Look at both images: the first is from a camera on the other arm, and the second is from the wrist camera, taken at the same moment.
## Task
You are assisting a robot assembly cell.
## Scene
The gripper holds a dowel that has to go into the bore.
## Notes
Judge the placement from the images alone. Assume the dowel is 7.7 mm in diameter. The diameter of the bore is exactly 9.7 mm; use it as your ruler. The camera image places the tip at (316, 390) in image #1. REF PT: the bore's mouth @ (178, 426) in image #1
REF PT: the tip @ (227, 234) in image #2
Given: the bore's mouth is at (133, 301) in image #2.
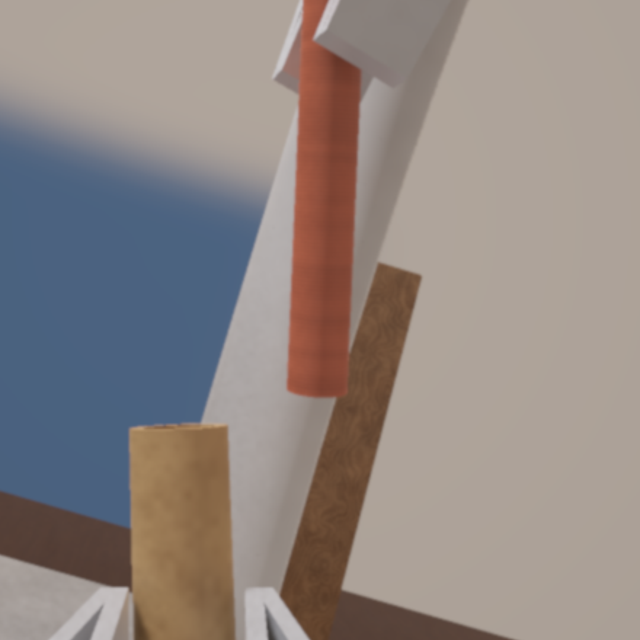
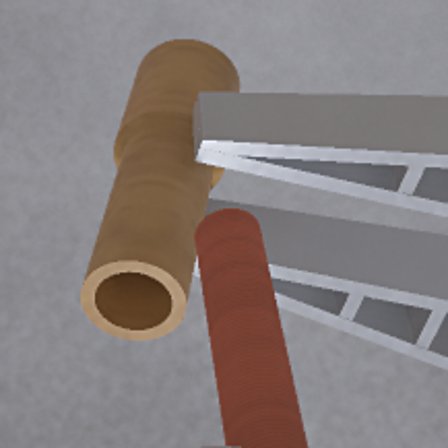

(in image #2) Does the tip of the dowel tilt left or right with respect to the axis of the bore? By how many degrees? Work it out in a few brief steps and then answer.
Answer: Tip at (227, 234)
20 mm back along its center line: (250, 359)
If it were straight, that would be at (205, 362)
The difference has a component of 43.8 px right
At about 9.72 px/mm, that's 43.8 / 9.72 = 4.5 mm
Its rear end leans asin(4.5 / 20) = 13° that way, so its tip points left
Answer: left, 13°
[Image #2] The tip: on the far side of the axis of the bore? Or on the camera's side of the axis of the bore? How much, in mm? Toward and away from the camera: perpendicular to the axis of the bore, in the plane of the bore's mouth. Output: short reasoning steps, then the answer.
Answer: Image #2: tip at (227, 234), bore at (133, 301)
Image #1: tip at (316, 390), bore at (178, 426)
Let g be the gap along the axis, d the offset away from image #2's camera, and s the offset to the right in image #2
s ≈ 9.3 mm
In image #2 it looks -9.5 mm out along the axis: 0.7 g + 0.72 d - 0.03 s = -9.5
In image #1 it looks 3.8 mm out along the axis: 1.0 g - 0.05 s = 3.8
Solving: g = 4.3 mm, d = -17.0 mm
Answer: camera's side, 17.0 mm
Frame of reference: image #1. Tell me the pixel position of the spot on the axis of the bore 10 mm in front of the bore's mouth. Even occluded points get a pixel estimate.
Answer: (176, 351)
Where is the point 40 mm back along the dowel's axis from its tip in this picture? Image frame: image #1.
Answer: (330, 73)
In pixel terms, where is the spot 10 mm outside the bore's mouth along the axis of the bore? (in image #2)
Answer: (118, 361)
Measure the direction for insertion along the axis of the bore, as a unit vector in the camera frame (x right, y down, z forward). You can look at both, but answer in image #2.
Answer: [0.01, -0.49, 0.87]
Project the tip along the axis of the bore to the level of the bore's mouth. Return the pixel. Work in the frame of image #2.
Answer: (231, 211)
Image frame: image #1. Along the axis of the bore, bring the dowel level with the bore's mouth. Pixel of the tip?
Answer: (318, 423)
